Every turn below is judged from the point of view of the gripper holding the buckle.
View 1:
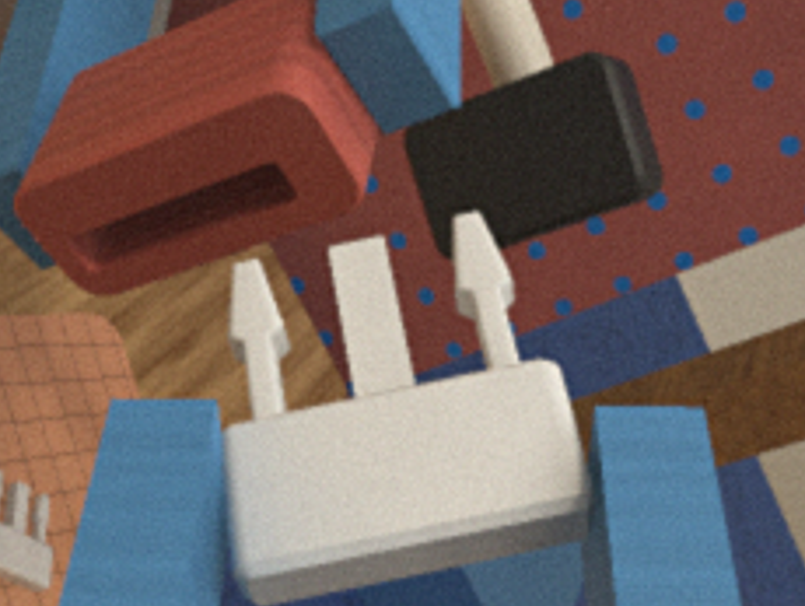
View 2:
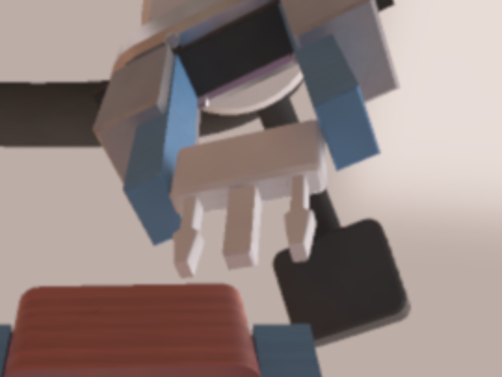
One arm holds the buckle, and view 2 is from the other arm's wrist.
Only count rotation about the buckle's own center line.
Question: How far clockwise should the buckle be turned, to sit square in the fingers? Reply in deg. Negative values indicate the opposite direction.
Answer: 7
